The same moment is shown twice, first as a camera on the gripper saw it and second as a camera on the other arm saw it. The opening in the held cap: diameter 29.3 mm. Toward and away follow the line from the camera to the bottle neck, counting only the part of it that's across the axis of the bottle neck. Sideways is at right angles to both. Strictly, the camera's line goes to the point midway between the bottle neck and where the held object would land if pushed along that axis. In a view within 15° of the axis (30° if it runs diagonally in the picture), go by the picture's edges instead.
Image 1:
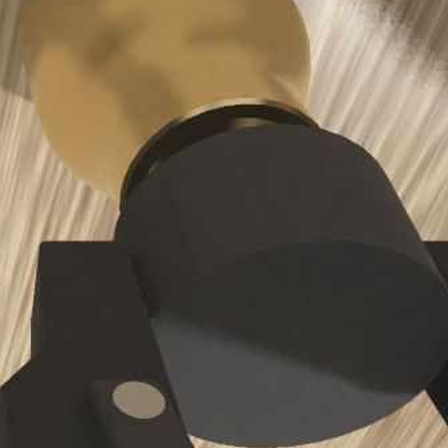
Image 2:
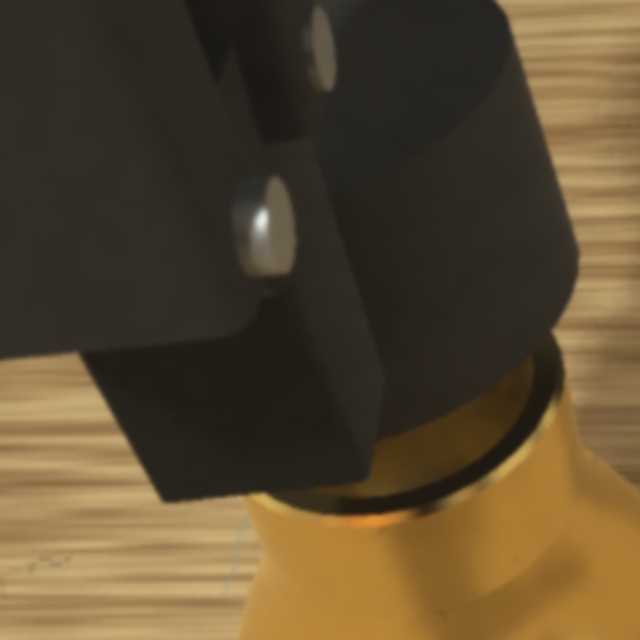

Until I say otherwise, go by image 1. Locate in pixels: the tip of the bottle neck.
[226, 194]
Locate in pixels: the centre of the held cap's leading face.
[249, 233]
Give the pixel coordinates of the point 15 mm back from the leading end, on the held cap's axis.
[279, 322]
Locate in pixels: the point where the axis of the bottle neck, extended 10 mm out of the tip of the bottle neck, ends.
[249, 239]
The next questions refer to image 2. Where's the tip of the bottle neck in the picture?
[393, 389]
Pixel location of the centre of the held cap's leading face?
[372, 304]
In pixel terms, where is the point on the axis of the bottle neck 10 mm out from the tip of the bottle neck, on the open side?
[365, 298]
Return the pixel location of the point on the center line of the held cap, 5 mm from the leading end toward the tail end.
[351, 253]
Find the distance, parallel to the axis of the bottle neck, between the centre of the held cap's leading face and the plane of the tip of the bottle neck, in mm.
9.4 mm
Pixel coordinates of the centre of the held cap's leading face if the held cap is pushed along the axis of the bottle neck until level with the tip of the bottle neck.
[398, 389]
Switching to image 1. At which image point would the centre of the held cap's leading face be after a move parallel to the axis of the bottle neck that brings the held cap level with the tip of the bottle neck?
[227, 191]
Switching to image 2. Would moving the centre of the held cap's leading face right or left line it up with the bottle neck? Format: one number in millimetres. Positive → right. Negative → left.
-0.4
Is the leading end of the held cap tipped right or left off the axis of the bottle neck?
Right
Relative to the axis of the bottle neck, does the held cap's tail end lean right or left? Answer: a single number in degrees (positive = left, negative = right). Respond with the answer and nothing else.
5
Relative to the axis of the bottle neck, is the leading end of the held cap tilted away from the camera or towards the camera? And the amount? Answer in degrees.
Towards, 4°
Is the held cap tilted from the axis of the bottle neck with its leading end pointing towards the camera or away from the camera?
Towards
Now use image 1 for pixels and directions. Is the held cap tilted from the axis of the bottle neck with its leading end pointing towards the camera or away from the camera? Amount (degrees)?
Towards, 3°
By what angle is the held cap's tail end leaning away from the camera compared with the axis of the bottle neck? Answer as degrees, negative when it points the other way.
3
